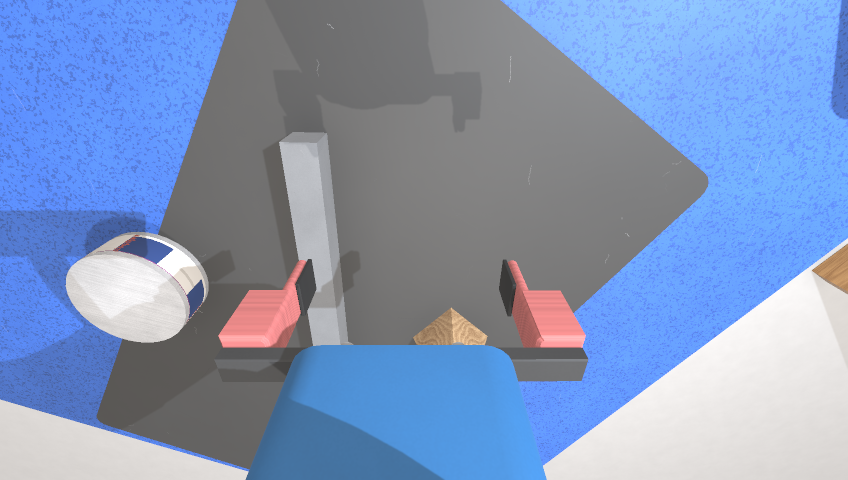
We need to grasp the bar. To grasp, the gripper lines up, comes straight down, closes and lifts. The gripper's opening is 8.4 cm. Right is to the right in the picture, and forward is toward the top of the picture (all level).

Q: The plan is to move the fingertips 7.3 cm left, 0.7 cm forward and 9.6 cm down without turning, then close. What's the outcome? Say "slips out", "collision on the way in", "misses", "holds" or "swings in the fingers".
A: holds
